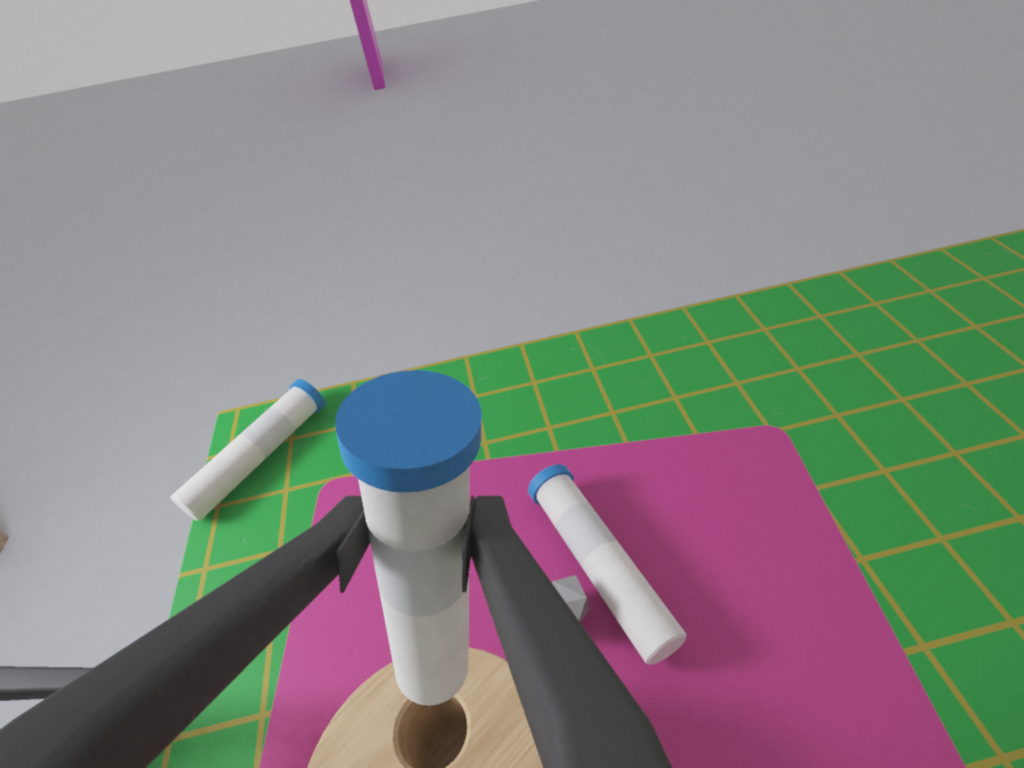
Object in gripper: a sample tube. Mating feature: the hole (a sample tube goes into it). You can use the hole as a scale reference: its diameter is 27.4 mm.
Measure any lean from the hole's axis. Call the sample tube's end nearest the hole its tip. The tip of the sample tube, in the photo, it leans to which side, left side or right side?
left
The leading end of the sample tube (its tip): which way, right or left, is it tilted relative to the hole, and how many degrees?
Left, 10°
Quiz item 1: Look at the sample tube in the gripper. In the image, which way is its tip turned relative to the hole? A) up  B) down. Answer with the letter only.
B
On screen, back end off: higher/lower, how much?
Higher, 6°
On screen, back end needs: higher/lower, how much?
Lower, 6°
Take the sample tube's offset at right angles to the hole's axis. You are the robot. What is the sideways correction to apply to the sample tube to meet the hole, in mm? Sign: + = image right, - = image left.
-10.0 mm
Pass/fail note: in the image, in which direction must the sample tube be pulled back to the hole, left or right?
Left
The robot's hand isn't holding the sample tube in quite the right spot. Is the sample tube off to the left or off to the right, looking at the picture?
It's off to the right.
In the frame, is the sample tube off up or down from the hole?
up
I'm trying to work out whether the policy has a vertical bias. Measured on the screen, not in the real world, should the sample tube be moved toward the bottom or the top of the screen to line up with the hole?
Bottom
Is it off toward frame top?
Yes
